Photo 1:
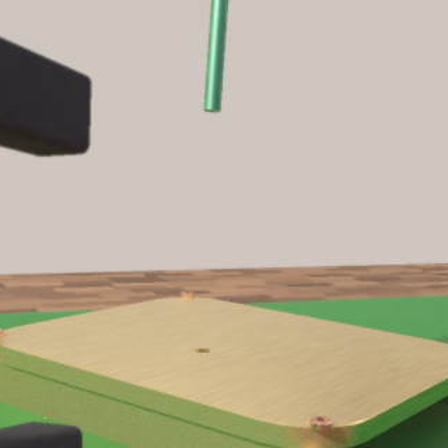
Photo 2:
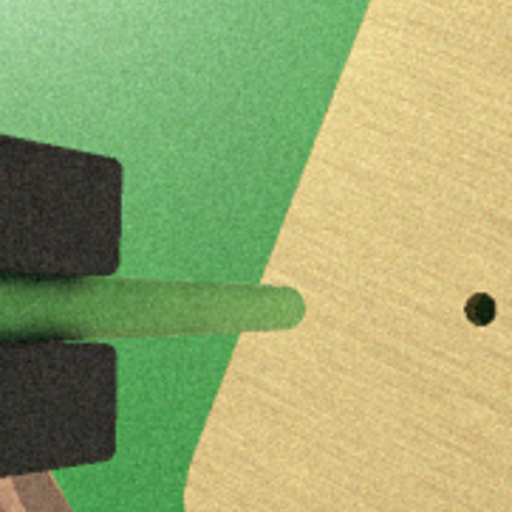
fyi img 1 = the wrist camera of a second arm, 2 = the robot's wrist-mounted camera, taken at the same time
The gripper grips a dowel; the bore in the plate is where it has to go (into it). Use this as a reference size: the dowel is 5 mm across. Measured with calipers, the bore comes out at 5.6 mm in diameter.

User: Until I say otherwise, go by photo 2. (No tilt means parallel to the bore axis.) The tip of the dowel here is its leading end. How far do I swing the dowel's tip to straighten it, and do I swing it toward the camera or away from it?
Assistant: 7°, toward the camera
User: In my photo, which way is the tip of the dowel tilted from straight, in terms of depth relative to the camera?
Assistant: Away from the camera
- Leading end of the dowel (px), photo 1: (212, 111)
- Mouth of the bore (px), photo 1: (202, 350)
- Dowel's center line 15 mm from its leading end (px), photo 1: (215, 59)
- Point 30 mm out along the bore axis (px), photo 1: (206, 253)
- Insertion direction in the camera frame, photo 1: [-0.04, 0.98, 0.18]
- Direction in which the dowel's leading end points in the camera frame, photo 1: [-0.07, 1.00, 0.07]
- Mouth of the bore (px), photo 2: (480, 309)
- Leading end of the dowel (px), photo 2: (284, 308)
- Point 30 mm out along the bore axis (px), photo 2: (416, 308)
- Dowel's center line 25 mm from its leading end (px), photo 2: (192, 307)
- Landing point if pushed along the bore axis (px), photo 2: (480, 309)
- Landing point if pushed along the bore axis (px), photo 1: (202, 350)
